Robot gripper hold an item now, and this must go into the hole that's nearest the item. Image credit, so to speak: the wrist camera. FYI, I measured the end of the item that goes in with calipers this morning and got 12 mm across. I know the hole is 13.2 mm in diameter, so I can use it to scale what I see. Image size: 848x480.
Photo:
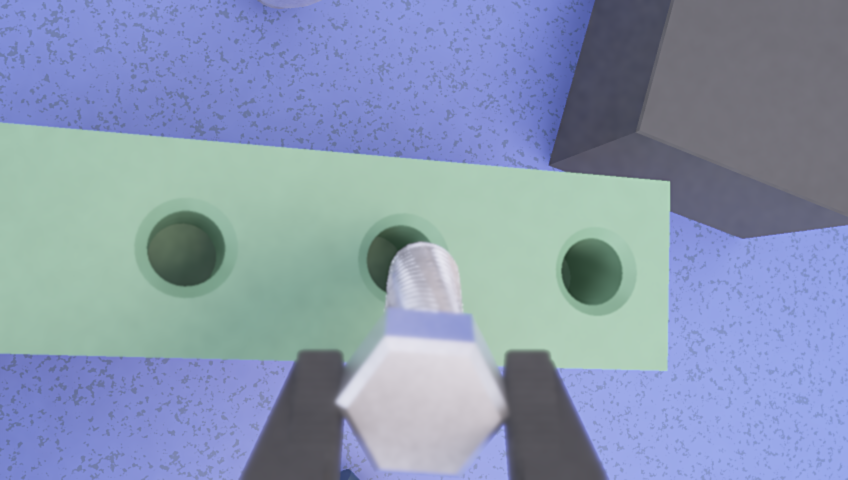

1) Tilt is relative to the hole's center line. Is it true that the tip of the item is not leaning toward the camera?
Yes

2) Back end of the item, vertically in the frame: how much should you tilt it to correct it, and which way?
20.1°, up

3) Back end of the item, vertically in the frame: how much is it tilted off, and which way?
20.1°, down

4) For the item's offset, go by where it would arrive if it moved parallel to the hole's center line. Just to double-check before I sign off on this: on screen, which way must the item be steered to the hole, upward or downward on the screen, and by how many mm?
Upward, 3 mm

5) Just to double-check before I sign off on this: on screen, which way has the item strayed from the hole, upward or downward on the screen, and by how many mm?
Downward, 3 mm
